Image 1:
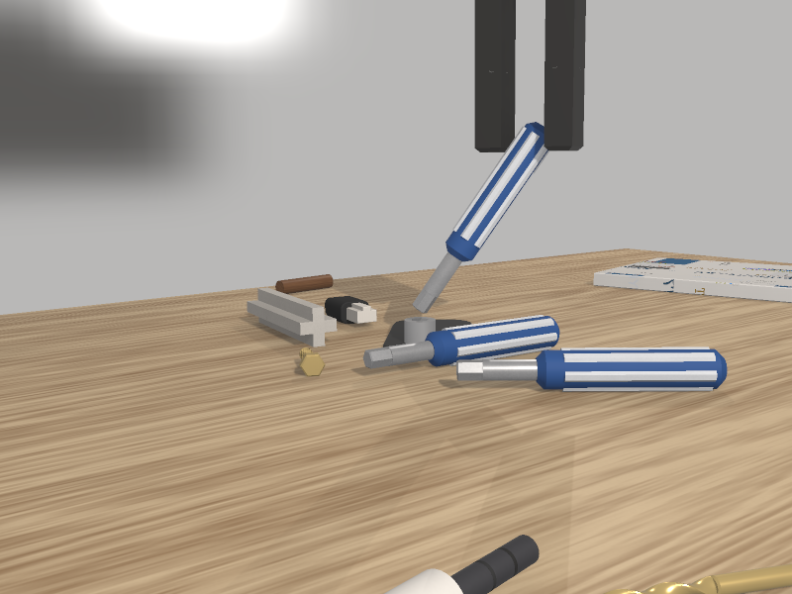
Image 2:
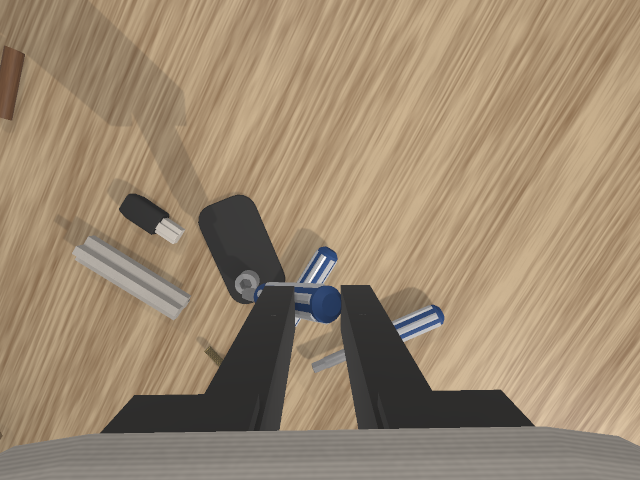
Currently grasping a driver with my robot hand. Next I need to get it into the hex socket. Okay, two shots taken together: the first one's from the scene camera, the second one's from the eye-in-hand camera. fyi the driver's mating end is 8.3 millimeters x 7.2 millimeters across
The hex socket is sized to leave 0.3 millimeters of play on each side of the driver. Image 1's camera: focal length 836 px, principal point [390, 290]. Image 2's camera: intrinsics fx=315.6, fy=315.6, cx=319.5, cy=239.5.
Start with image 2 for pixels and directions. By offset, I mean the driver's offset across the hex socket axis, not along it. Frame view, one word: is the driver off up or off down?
down
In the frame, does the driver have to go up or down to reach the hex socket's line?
It has to go up in the frame.
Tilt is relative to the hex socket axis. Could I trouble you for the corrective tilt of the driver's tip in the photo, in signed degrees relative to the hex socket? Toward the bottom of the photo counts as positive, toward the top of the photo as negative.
-13°
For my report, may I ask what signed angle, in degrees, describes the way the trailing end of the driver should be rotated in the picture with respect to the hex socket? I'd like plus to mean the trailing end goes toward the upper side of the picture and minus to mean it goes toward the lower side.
-13°
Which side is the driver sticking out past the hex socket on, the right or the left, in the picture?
right
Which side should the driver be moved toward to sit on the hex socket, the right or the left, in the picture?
left
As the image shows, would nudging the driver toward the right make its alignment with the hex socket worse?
Yes
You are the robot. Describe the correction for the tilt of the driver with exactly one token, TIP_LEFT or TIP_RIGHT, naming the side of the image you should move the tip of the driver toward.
TIP_RIGHT
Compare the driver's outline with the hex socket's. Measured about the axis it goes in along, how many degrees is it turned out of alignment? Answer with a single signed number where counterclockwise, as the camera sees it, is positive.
-21 degrees
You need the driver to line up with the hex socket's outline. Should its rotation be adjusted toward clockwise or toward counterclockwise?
It should be adjusted toward counterclockwise.
